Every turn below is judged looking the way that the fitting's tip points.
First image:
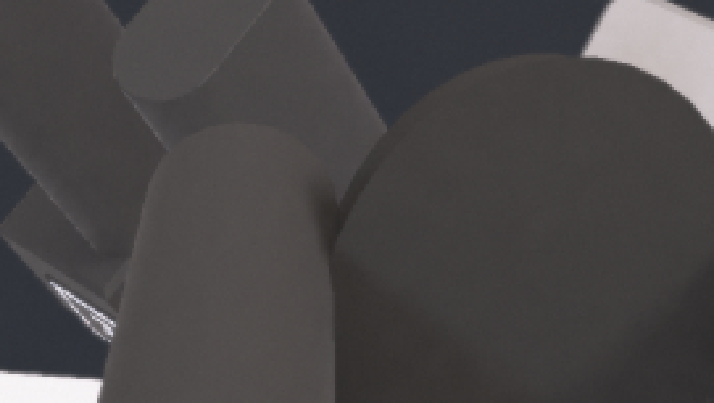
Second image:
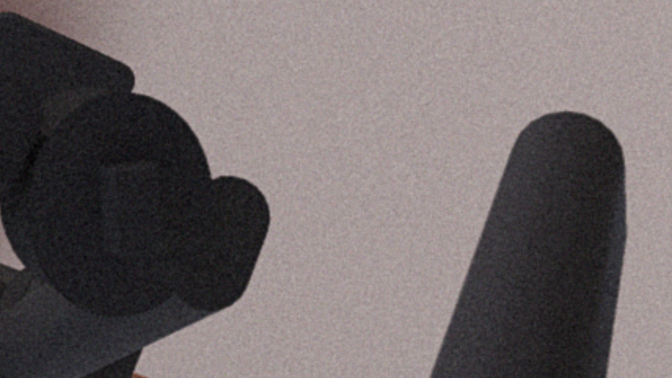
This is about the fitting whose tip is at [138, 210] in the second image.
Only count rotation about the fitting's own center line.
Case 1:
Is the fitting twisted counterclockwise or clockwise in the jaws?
clockwise

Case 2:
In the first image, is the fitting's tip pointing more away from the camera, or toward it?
away
